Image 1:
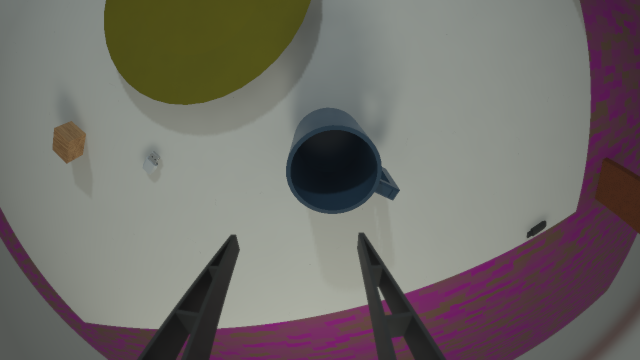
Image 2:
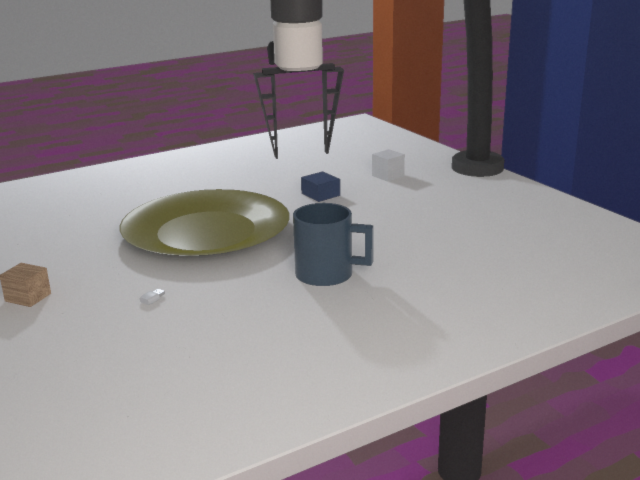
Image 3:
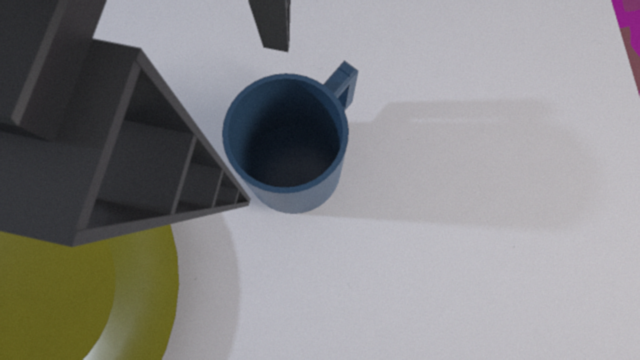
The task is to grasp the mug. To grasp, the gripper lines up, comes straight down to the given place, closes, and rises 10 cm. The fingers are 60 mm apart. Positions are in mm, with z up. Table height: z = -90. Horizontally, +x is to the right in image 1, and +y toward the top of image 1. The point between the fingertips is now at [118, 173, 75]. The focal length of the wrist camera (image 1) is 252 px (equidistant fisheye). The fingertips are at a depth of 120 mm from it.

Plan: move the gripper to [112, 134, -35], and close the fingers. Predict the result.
A finger hits the mug on the way in.

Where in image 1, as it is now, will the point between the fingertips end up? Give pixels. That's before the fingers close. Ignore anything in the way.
[298, 200]
